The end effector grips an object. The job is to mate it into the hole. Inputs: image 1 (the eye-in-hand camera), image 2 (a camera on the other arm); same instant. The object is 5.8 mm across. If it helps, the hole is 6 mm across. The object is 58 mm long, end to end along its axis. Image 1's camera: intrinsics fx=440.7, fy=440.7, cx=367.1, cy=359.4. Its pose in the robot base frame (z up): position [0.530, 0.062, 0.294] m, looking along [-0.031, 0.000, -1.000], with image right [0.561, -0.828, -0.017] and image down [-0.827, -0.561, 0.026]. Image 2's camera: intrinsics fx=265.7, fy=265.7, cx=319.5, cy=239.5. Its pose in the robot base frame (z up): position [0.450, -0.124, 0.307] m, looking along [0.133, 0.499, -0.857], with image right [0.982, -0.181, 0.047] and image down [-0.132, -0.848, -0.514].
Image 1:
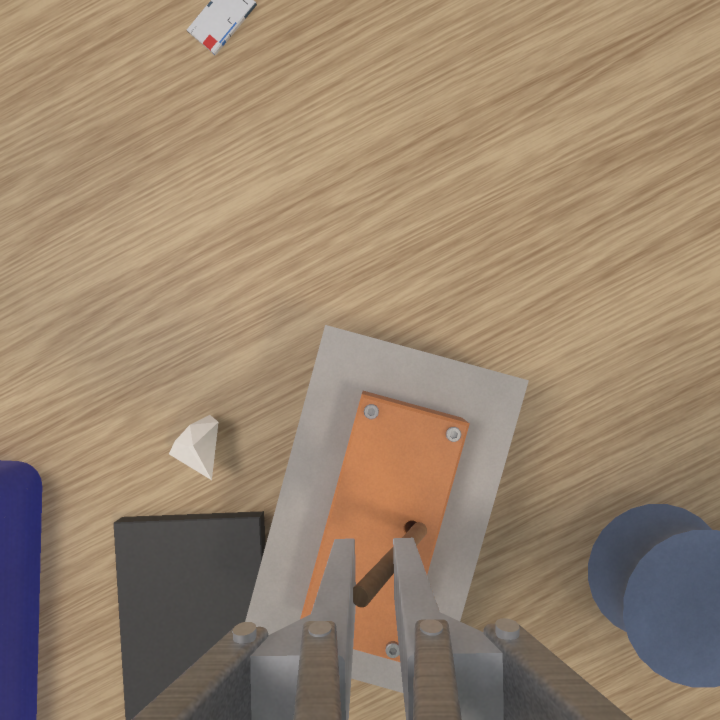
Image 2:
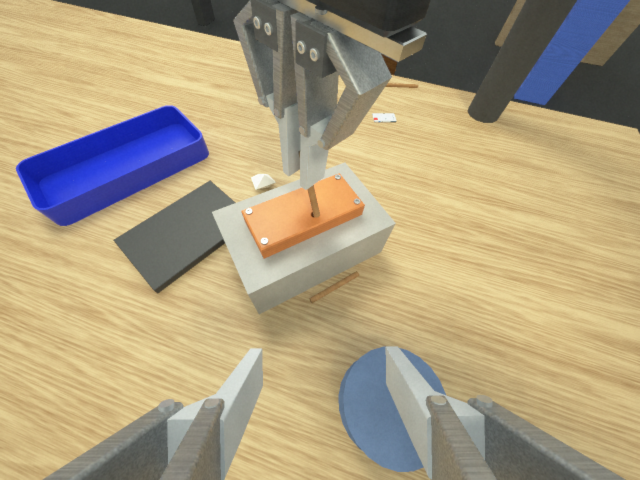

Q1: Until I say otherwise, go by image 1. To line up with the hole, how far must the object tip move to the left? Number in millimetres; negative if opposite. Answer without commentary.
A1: 3
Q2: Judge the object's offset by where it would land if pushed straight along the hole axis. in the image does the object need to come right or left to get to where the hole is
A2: left
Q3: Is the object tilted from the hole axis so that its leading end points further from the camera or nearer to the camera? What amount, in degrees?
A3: 9 degrees further
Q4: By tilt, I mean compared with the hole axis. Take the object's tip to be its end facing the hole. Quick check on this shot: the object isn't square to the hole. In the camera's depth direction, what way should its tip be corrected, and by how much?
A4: Toward the camera, 9°
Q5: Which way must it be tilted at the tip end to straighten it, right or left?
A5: left
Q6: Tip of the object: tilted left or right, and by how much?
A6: Right by 21°
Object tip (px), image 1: (420, 529)
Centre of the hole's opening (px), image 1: (412, 528)
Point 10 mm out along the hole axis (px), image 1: (414, 539)
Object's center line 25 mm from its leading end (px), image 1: (399, 552)
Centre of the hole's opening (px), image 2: (314, 214)
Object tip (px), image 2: (317, 215)
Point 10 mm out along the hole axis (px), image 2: (314, 207)
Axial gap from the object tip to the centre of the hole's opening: 1 mm
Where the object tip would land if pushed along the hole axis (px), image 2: (317, 216)
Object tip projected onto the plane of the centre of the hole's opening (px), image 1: (420, 528)
